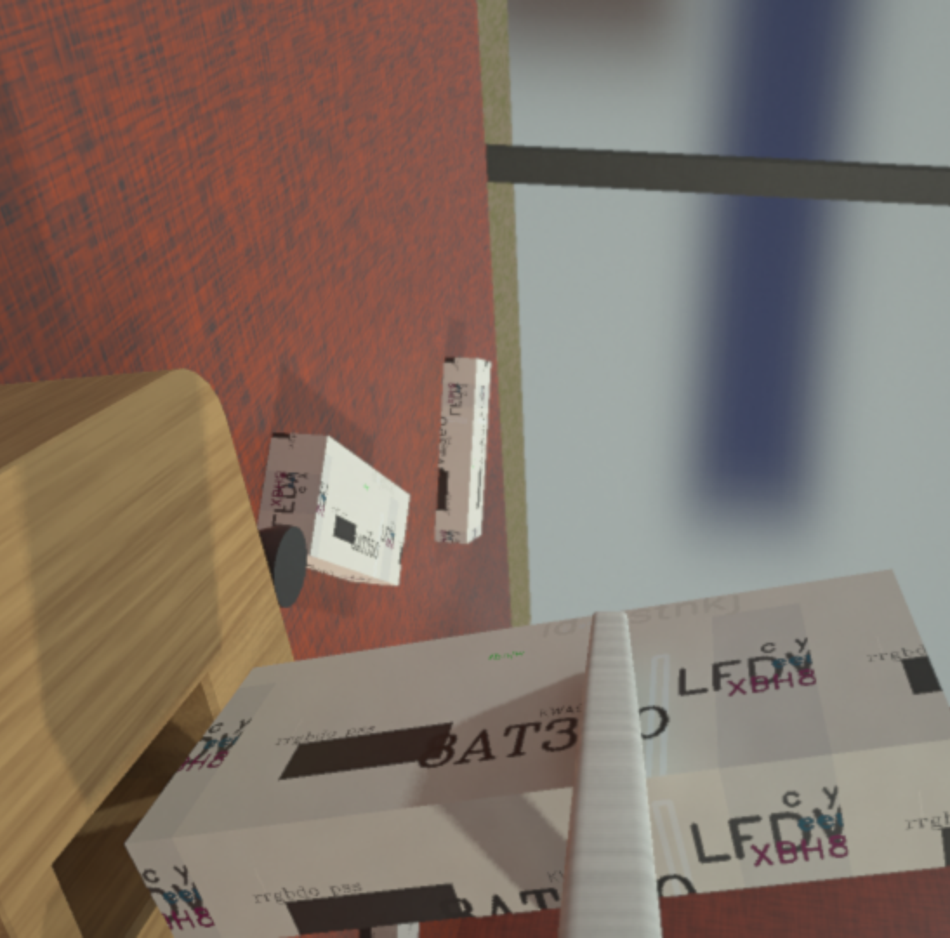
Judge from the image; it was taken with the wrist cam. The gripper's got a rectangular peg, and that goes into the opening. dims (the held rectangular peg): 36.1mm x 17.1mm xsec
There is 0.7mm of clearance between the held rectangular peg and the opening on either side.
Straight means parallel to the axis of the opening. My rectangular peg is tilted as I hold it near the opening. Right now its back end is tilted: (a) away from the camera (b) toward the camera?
b

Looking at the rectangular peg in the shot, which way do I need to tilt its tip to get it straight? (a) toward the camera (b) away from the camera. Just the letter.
a

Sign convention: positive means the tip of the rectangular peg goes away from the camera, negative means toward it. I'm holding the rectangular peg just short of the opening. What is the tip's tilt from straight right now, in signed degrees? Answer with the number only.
4

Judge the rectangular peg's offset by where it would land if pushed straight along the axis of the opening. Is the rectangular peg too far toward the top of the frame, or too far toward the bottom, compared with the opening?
Too far toward the top

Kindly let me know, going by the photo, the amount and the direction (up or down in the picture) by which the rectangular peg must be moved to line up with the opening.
Down, 2.3 mm

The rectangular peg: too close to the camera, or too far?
Too close

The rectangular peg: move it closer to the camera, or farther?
Farther

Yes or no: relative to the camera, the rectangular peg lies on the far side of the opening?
No

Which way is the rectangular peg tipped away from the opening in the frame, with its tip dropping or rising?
dropping

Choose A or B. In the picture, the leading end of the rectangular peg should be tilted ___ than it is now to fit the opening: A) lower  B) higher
B
